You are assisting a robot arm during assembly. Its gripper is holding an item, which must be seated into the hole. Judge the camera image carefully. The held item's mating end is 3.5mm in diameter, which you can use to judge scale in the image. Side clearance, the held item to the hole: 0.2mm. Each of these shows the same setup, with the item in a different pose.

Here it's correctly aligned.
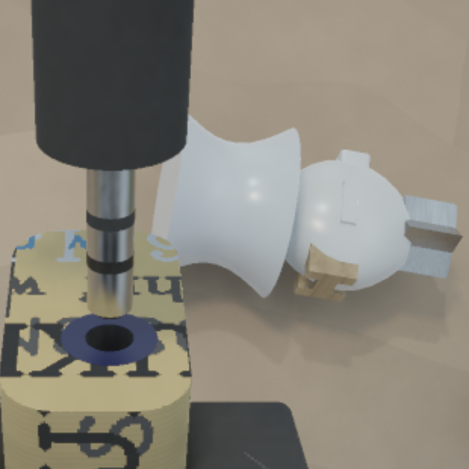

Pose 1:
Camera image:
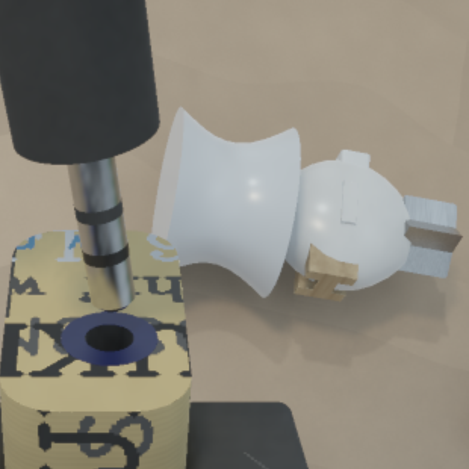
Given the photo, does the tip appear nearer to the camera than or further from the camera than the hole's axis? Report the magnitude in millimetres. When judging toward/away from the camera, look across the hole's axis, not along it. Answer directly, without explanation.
1 mm further

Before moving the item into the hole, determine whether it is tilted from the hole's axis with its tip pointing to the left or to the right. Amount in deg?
9° right

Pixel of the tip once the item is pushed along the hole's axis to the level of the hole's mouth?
(113, 329)

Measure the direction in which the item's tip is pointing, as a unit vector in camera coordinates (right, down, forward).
[0.15, 0.78, 0.61]

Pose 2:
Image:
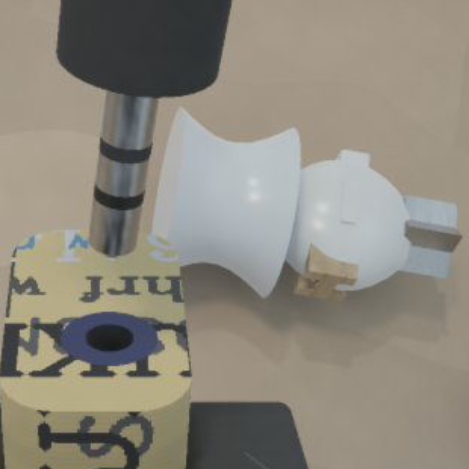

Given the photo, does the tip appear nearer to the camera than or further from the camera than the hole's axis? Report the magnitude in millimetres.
2 mm nearer

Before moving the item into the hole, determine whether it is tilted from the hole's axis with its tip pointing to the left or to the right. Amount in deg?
6° left

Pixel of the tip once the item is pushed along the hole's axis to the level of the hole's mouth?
(110, 350)

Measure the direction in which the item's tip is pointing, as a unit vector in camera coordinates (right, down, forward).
[-0.11, 0.73, 0.67]
